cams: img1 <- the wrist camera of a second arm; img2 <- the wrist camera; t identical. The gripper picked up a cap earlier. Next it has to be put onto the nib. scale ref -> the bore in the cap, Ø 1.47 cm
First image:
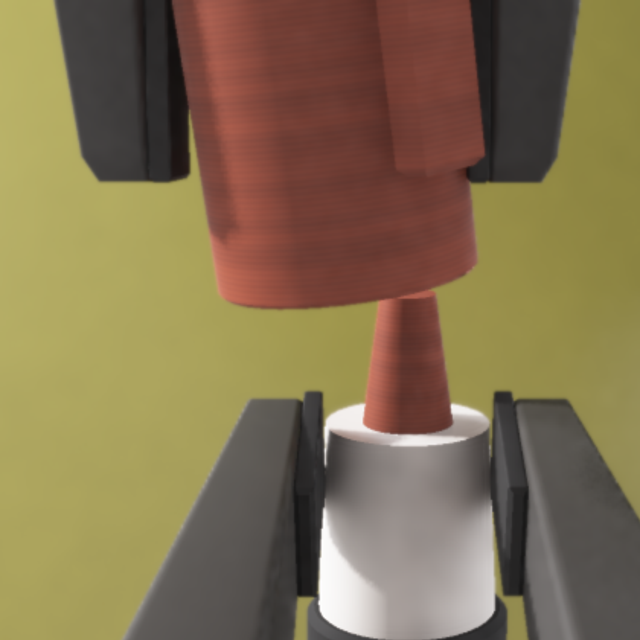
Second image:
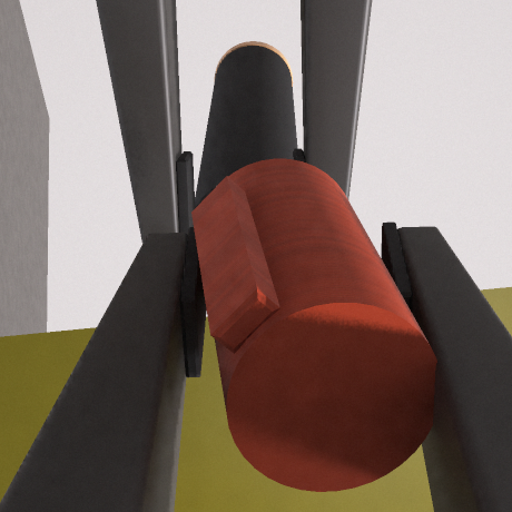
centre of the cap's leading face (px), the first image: x=349, y=278
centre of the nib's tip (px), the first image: x=408, y=293
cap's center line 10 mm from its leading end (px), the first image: x=329, y=127
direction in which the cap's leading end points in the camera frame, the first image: [0.12, 0.95, 0.29]
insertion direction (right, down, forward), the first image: [0.00, 0.96, 0.27]
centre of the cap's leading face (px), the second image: x=276, y=232
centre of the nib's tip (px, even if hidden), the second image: x=244, y=317
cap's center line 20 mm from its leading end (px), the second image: x=304, y=311
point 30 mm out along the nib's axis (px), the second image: x=238, y=468
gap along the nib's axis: 3.4 mm
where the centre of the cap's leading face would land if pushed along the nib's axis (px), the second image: x=276, y=221
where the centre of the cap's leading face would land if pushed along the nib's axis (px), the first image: x=349, y=327

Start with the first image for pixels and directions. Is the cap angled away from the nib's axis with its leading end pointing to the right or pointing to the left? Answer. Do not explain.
right

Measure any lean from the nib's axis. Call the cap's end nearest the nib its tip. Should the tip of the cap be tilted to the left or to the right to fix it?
The tip should be tilted to the left.

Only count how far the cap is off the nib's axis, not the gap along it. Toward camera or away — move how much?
12.3 mm away from the camera.

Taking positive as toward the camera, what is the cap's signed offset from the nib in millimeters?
+12.3 mm

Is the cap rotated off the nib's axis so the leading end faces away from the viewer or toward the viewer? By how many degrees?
away, 1 degree

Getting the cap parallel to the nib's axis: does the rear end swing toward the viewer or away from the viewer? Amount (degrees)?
away, 1 degree

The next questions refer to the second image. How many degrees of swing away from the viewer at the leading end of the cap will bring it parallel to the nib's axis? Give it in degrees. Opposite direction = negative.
-2

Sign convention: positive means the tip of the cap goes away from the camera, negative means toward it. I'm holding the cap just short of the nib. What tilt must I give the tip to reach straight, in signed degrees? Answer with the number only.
-2

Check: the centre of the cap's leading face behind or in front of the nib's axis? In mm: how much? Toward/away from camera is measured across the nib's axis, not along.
in front, 12.5 mm

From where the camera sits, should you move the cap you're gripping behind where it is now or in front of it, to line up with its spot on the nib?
Behind
